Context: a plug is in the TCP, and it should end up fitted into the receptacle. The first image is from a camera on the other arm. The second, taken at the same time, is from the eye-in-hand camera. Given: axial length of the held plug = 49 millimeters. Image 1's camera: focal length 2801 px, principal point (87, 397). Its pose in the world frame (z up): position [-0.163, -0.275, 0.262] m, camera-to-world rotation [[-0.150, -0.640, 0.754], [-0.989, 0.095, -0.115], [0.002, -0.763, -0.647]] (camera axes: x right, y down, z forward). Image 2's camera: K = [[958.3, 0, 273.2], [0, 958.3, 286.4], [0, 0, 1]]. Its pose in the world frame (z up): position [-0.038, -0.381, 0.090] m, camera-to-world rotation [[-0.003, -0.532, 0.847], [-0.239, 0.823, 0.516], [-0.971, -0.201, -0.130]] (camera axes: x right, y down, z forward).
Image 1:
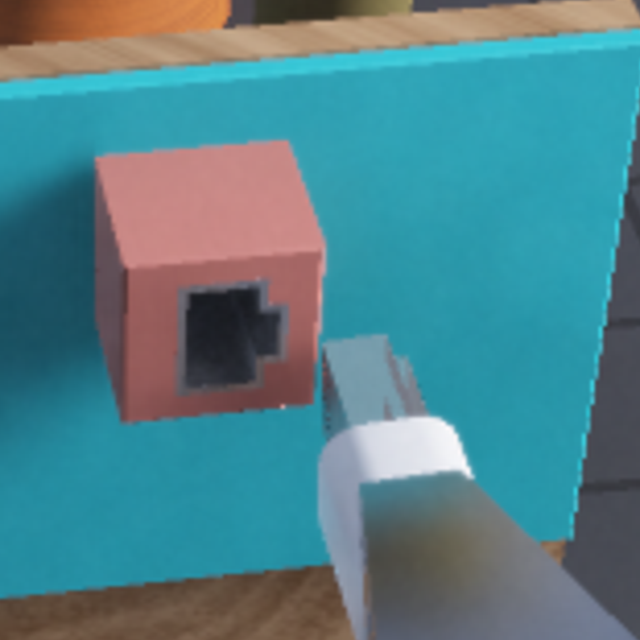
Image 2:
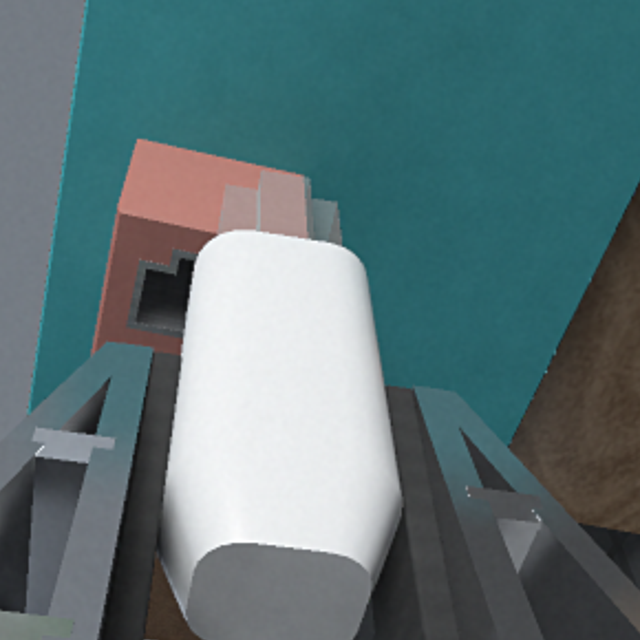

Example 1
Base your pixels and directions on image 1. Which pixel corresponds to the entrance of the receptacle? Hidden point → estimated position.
(221, 338)
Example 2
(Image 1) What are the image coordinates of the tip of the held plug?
(353, 380)
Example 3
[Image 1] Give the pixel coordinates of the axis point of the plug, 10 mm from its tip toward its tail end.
(374, 443)
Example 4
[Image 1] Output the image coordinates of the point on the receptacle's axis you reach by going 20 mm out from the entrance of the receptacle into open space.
(260, 469)
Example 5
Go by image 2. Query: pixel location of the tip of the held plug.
(275, 220)
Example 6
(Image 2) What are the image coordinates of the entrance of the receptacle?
(195, 306)
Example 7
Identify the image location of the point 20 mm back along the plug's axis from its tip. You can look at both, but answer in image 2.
(276, 330)
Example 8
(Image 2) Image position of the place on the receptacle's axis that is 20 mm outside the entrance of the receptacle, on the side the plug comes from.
(181, 423)
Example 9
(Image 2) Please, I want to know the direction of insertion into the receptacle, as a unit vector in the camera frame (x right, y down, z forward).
[0.00, -0.53, 0.85]
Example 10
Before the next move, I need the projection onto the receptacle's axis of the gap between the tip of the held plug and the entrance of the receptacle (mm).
1.5
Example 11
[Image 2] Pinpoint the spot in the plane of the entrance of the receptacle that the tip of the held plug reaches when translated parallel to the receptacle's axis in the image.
(275, 213)
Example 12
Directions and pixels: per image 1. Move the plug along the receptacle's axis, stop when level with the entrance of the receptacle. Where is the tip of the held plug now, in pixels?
(349, 371)
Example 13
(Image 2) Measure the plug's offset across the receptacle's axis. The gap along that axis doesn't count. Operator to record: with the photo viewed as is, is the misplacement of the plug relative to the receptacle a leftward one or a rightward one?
Rightward
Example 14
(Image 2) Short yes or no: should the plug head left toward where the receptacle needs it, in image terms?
Yes
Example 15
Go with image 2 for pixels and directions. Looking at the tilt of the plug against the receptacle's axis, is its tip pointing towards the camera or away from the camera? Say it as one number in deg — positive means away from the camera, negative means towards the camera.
-0.2
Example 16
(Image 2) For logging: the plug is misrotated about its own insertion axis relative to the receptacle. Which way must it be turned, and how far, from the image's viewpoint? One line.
clockwise 3.5 degrees
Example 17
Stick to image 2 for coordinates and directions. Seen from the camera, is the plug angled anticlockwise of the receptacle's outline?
Yes
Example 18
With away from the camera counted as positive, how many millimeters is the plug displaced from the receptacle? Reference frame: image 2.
-12.4 mm
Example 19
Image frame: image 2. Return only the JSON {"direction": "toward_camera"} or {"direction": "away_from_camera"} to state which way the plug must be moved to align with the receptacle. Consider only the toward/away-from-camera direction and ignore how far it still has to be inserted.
{"direction": "away_from_camera"}
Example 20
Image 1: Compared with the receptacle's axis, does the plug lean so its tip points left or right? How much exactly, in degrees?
0.2° right
